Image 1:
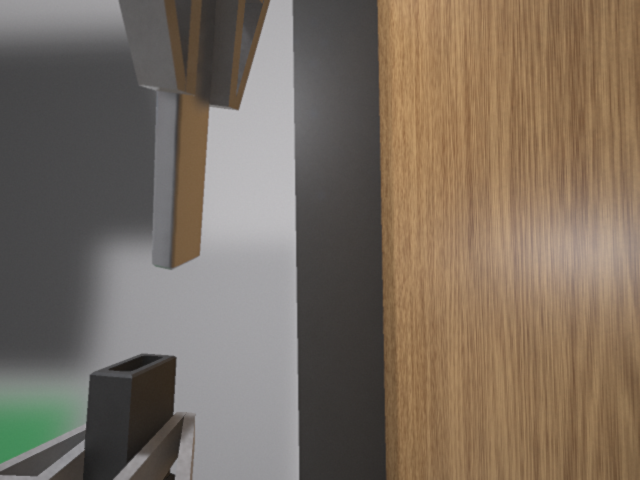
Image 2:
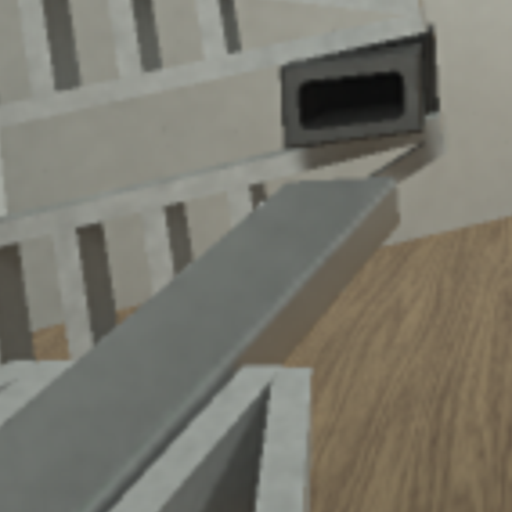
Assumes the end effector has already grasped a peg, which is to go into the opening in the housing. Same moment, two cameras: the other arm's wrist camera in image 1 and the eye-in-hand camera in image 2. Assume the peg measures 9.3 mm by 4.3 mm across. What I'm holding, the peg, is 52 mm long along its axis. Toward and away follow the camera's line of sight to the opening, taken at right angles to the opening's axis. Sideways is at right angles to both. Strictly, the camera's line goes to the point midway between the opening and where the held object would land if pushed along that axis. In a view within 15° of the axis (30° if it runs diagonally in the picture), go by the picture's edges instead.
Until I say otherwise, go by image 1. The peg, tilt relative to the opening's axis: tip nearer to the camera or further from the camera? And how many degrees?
19 deg further

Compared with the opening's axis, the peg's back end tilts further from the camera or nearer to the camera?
nearer

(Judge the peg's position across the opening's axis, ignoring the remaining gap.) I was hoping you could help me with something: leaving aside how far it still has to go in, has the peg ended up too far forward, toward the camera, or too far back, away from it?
forward

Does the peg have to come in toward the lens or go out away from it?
out

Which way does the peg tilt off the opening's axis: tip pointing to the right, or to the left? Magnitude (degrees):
1 deg right

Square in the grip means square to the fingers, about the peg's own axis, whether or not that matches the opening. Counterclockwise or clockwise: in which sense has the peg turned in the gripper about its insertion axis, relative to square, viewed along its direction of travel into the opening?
Counterclockwise

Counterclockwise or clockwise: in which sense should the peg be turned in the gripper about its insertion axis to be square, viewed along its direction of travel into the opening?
Clockwise

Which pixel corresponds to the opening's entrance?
(137, 362)

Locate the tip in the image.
(177, 261)

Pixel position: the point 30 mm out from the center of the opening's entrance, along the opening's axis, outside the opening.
(147, 199)

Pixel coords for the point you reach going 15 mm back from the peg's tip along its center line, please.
(181, 179)

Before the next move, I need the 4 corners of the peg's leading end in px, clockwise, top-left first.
(154, 266), (182, 254), (197, 257), (171, 270)

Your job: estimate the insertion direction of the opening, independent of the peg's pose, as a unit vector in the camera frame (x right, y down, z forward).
[-0.03, 1.00, -0.07]

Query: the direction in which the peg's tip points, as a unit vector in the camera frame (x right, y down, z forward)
[-0.15, 0.96, 0.24]

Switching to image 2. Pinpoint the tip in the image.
(342, 203)

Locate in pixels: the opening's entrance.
(352, 100)

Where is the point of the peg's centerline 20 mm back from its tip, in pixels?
(227, 319)

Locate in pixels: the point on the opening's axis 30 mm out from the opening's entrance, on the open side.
(325, 134)

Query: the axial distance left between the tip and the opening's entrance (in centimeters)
1.85

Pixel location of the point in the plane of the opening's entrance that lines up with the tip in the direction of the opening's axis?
(356, 171)

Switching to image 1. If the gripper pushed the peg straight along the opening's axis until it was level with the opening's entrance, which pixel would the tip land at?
(171, 365)
